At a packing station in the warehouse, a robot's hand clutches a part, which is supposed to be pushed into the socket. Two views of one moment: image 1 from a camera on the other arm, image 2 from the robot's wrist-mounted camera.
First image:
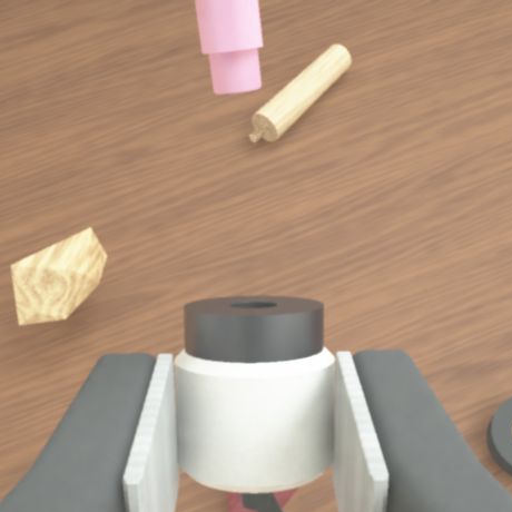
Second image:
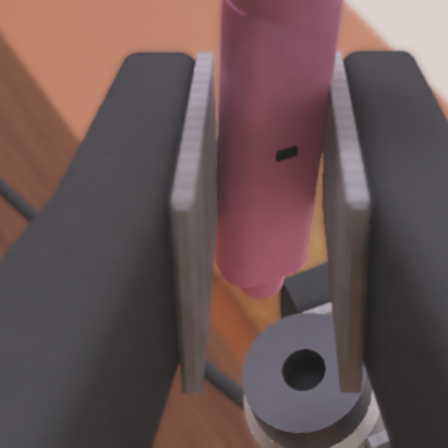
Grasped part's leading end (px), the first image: (237, 90)
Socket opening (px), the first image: (253, 304)
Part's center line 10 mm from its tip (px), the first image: (227, 10)
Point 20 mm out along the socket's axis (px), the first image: (251, 159)
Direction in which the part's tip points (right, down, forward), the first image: [0.11, 0.91, 0.41]
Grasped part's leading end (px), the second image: (259, 278)
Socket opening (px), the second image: (303, 369)
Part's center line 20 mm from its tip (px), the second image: (267, 182)
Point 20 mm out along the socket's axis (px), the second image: (278, 300)
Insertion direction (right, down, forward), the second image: [0.20, 0.73, 0.65]
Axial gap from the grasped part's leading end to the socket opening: 29.3 mm
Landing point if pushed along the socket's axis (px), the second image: (299, 384)
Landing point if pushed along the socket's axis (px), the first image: (241, 303)
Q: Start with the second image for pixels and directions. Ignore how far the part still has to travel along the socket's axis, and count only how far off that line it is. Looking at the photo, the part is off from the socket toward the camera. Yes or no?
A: Yes
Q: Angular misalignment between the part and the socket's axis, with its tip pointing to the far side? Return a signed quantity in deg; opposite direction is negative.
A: 5
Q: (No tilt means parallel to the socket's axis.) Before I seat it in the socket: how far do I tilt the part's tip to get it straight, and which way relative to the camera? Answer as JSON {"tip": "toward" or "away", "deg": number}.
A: {"tip": "toward", "deg": 5}
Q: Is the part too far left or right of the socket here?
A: left
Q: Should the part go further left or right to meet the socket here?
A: right
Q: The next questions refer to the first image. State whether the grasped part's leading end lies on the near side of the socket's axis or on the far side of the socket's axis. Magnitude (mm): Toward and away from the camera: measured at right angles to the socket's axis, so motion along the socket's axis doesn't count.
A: 1.6 mm to the far side
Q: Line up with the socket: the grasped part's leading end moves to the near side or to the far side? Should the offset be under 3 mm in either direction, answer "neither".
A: neither
